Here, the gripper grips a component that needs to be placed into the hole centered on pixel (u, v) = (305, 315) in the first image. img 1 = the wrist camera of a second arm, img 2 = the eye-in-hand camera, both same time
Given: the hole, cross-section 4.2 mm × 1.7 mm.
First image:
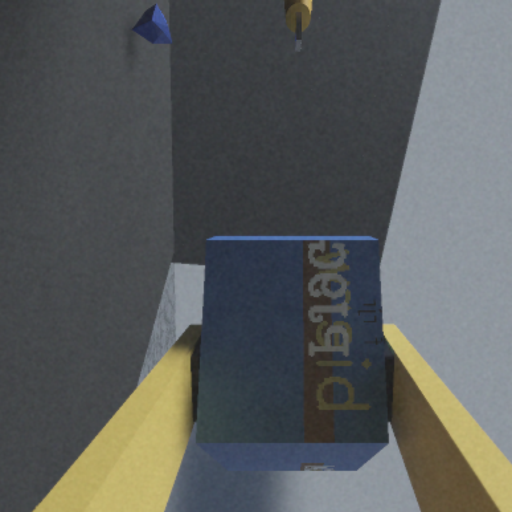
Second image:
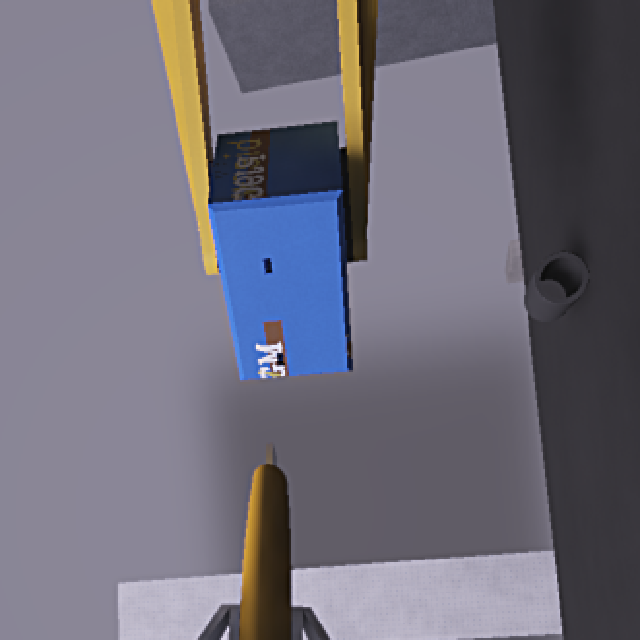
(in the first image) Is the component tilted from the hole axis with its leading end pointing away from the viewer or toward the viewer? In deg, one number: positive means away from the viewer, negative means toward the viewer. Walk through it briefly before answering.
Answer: Leading end at (298, 45)
10 mm back along its center line: (298, 13)
If it were straight, that would be at (298, 13)
The difference has a component of 0.0 px away from the viewer
At about 3.23 px/mm, that's 0.0 / 3.23 = 0.0 mm
Its rear end leans asin(0.0 / 10) = 0° that way
=> 0
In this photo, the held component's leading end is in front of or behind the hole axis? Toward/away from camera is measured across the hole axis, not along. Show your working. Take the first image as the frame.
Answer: The first image: leading end at (298, 45), hole at (305, 315)
The second image: leading end at (271, 449), hole at (281, 359)
Let g be the gap along the axis, d the offset away from the first image's camera, and s the offset to the right in the first image
s ≈ -1.5 mm
In the first image it looks 65.9 mm out along the axis: 0.94 g - 0.33 d = 65.9
In the second image it looks 17.2 mm out along the axis: 0.62 g + 0.78 d + 0.09 s = 17.2
Solving: g = 60.9 mm, d = -26.2 mm
=> In front
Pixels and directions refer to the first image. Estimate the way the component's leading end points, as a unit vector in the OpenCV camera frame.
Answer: [0.00, 0.95, -0.33]
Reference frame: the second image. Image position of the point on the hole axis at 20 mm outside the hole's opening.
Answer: (279, 409)
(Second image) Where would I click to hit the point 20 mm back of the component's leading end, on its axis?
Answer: (269, 527)
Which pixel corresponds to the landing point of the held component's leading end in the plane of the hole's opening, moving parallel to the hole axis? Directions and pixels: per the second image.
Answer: (277, 275)
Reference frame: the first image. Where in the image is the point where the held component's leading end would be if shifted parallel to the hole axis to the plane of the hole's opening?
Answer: (299, 274)
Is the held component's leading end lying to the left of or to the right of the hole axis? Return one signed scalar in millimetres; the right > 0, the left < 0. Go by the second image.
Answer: -1.5
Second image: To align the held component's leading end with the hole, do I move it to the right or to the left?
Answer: Right
